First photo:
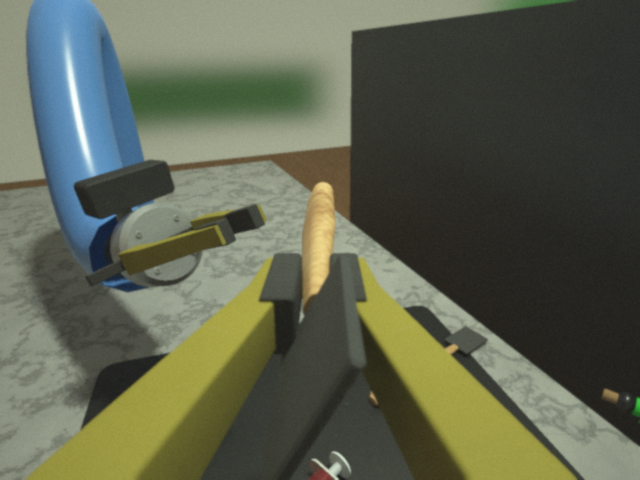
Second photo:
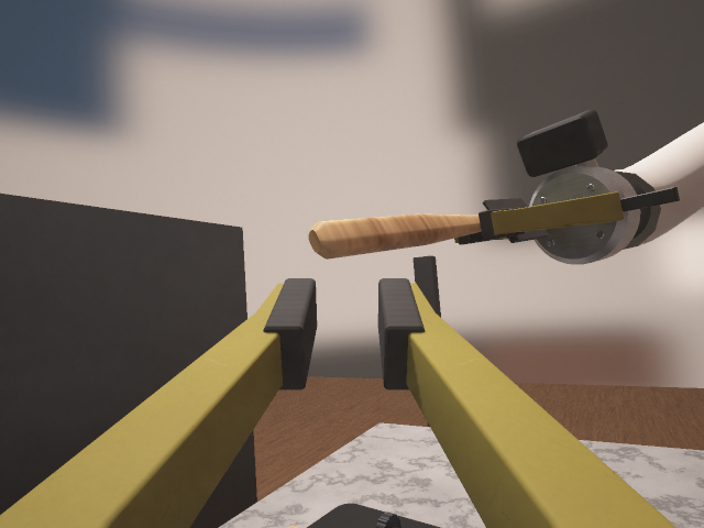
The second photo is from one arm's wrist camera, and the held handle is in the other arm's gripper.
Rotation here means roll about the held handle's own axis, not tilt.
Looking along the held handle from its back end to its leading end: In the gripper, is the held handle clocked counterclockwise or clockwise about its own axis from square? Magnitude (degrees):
clockwise, 28°
